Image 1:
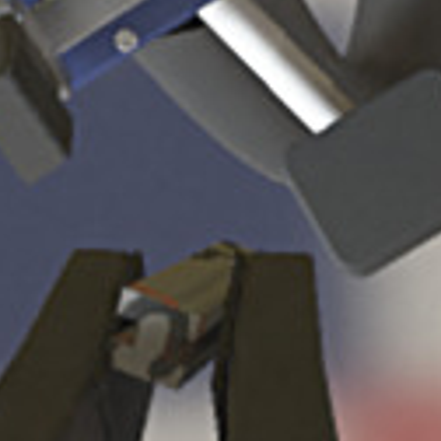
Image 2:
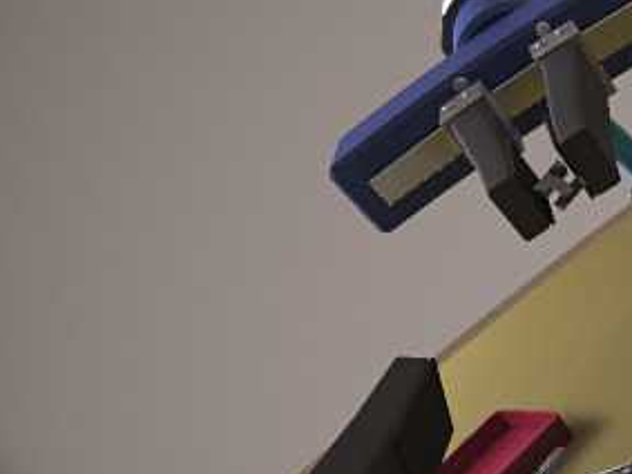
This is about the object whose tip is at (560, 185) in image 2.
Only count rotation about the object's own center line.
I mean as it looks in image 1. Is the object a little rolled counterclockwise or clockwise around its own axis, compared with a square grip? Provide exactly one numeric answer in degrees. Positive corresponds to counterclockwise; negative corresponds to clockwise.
-17.7
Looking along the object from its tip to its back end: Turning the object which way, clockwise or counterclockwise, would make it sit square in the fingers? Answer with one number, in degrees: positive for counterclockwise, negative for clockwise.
-17.7
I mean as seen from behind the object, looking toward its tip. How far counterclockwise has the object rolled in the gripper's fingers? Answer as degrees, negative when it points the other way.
-17.7
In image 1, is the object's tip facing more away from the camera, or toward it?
Away
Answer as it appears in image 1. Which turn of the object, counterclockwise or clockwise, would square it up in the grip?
Counterclockwise
